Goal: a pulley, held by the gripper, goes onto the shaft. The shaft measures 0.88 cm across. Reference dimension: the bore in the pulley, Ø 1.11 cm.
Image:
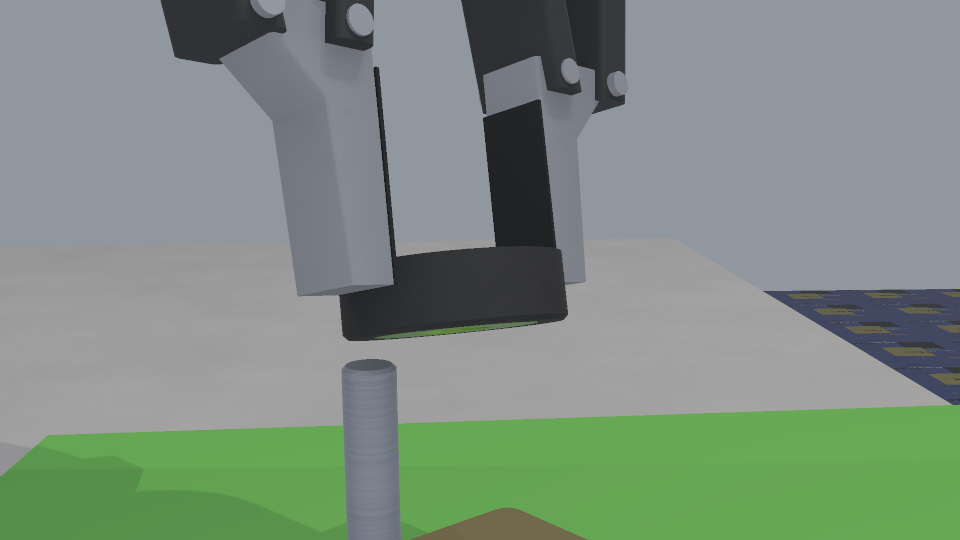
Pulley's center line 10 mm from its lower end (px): (450, 269)
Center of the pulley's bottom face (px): (456, 330)
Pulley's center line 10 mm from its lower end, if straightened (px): (455, 269)
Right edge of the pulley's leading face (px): (567, 319)

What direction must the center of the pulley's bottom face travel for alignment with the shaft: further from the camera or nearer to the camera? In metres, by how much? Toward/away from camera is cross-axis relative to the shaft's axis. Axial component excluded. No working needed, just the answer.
Nearer, 0.0025 m
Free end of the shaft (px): (368, 364)
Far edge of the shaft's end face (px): (369, 359)
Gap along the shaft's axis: 0.0046 m

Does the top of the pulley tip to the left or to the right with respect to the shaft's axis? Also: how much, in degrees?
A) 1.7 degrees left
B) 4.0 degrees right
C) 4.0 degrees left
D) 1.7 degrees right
C

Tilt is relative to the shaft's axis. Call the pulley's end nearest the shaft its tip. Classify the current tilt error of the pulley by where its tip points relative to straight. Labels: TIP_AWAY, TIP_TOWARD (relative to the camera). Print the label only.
TIP_TOWARD

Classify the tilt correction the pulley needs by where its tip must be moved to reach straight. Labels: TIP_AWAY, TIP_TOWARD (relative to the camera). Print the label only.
TIP_AWAY
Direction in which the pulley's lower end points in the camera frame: [0.10, 0.99, -0.09]
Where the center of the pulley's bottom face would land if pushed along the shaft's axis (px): (456, 358)
